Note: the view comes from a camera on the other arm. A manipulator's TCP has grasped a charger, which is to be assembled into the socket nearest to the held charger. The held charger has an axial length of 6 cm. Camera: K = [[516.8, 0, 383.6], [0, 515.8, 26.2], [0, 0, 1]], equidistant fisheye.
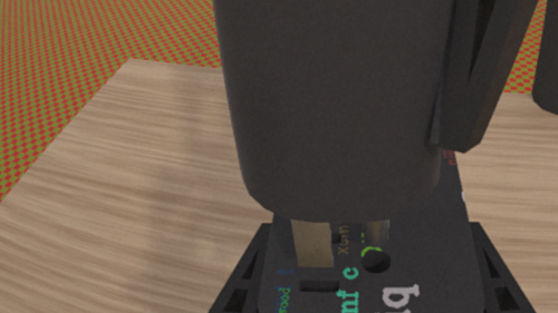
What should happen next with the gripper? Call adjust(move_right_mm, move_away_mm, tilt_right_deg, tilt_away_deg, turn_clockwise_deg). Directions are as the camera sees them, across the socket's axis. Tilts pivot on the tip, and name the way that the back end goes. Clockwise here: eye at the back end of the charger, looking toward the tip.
adjust(0.1, 0.0, 0, 0, 0)
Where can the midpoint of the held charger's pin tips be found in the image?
[345, 240]
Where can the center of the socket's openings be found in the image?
[346, 261]
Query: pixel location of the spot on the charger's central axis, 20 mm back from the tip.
[340, 163]
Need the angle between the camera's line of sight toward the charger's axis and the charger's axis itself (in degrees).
40
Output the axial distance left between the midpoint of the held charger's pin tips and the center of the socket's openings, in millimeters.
6.9
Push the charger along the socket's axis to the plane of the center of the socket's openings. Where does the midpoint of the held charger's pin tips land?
[346, 261]
